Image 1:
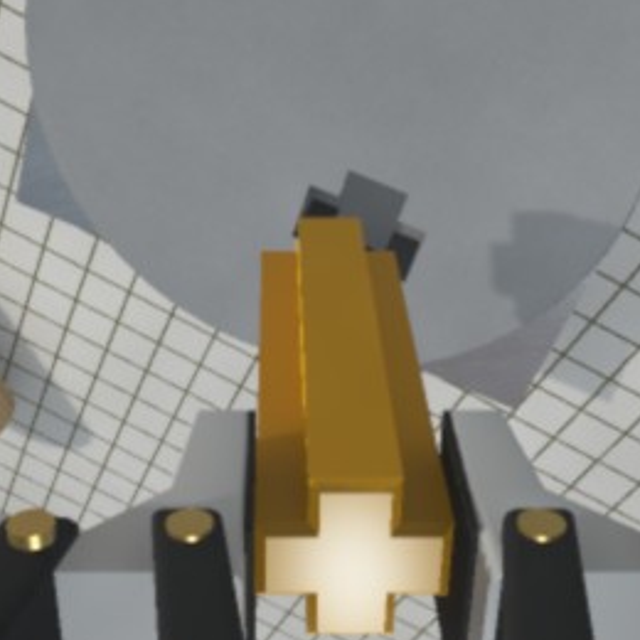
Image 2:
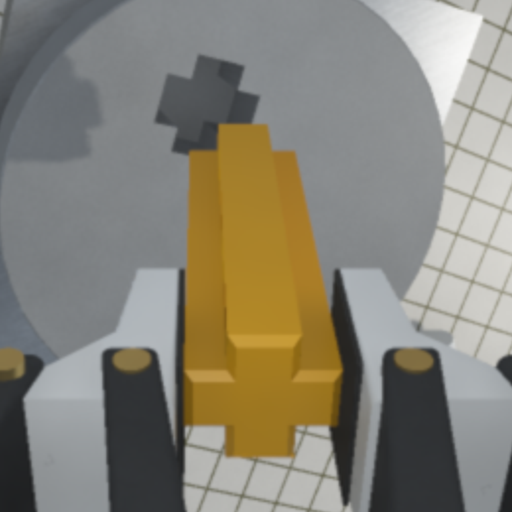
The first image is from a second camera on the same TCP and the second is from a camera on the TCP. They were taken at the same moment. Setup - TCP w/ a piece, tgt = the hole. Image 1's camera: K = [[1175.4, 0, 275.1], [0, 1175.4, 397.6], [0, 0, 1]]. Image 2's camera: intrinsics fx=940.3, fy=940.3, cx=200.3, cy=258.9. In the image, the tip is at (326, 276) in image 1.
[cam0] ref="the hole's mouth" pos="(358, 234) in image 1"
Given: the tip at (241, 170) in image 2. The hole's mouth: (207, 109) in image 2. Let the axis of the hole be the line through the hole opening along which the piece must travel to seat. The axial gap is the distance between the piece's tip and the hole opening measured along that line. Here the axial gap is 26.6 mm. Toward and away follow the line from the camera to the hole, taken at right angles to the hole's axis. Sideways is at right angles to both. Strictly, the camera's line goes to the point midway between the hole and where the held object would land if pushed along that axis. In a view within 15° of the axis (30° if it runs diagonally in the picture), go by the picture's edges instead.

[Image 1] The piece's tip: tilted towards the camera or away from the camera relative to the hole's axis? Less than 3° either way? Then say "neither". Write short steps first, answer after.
Tip at (326, 276)
50 mm back along its center line: (341, 435)
If it were straight, that would be at (236, 462)
The difference has a component of 57.7 px towards the camera
At about 5.72 px/mm, that's 57.7 / 5.72 = 10.1 mm
Its tail end leans asin(10.1 / 50) = 12° that way, so its tip points away from the camera
So: away

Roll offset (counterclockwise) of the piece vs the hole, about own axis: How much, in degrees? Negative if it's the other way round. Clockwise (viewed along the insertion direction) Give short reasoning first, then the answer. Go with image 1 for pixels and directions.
Across its tip, its midline runs from (268, 276) to (384, 276)
Matched to the hole, that would run from (271, 259) to (381, 292)
So it's rolled about 18° counterclockwise
So: 18

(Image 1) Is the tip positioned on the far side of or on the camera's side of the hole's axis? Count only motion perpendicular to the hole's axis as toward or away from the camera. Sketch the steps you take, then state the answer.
Image 1: tip at (326, 276), hole at (358, 234)
Image 2: tip at (241, 170), hole at (207, 109)
Let g be the gap along the axis, d the offset away from image 1's camera, and s the offset to the right in image 1
s ≈ -1.8 mm
In image 1 it looks 8.4 mm out along the axis: 0.51 g + 0.86 d + 0.01 s = 8.4
In image 2 it looks 13.5 mm out along the axis: 0.37 g - 0.35 d - 0.86 s = 13.5
Solving: g = 26.6 mm, d = -6.0 mm
So: camera's side
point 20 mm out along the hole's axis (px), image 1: (332, 288)
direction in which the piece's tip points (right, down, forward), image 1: [0.00, -0.50, 0.86]
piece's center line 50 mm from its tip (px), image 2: (253, 299)
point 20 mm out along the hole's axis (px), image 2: (234, 132)
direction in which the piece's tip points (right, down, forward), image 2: [0.00, -0.50, 0.86]
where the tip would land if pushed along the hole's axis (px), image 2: (205, 135)
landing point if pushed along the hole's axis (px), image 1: (361, 204)
